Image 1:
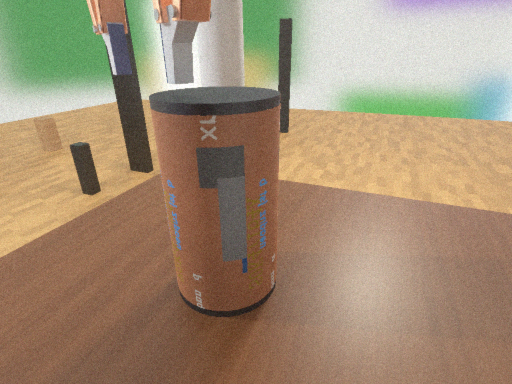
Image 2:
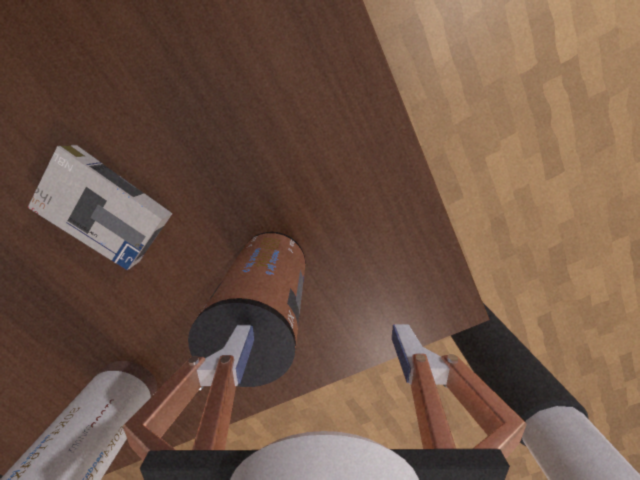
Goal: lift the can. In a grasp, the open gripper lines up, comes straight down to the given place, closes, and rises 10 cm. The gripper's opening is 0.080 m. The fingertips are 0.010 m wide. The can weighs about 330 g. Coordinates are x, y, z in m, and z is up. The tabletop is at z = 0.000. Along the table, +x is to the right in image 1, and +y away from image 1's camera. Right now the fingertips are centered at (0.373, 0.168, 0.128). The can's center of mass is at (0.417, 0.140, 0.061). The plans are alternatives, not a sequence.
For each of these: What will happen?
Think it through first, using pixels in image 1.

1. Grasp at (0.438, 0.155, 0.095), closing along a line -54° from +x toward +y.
Open fingertips: (222, 125) and (303, 153)
Their height above the table: 0.095 m
Way in: clear.
The fingers overlap it by 0.027 m from their tips.
They meet a corner or a slope.
That's too steep for friction to hold.
Answer: It slips out as the fingers close.

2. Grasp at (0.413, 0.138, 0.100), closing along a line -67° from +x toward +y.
Open fingertips: (194, 122) and (235, 158)
Their height above the table: 0.100 m
Way in: clear.
The fingers overlap it by 0.022 m from their tips.
Width at the pads: 0.065 m
Once gripped, the pads press on it head-on.
Weight: about 330 g
Center of mass: (222, 199), 0.005 m horizontally from the middle of where it's gripped
The pads can hold that.
Answer: It's held firmly, and lifts cleanly.

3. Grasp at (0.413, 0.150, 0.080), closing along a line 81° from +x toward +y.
Open fingertips: (194, 191) and (231, 145)
Their height above the table: 0.080 m
Way in: a finger hits the can at (195, 103).
Answer: A finger hits the can on the way in.

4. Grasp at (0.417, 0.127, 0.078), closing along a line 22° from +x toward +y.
Open fingertips: (140, 193) and (285, 170)
Their height above the table: 0.078 m
Way in: clear.
The fingers overlap it by 0.044 m from their tips.
Width at the pads: 0.064 m
Once gripped, the pads press on it about 10° from head-on.
Weight: about 330 g
Center of mass: (222, 199), 0.012 m horizontally from the middle of where it's gripped
The pads can hold that.
Answer: It's held firmly, and lifts cleanly.

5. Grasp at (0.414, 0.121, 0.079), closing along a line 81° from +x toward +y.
Open fingertips: (184, 223) and (229, 158)
Their height above the table: 0.079 m
Way in: a finger hits the can at (218, 89).
Answer: A finger hits the can on the way in.
